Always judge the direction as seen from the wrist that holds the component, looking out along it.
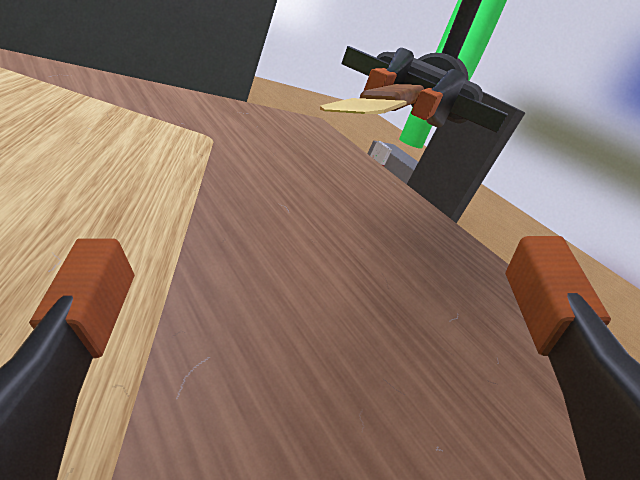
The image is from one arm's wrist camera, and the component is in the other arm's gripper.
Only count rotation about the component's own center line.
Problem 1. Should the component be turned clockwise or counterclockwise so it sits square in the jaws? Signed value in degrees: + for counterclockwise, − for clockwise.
19.7
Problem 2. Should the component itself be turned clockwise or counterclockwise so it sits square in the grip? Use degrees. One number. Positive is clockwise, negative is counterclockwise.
-19.7
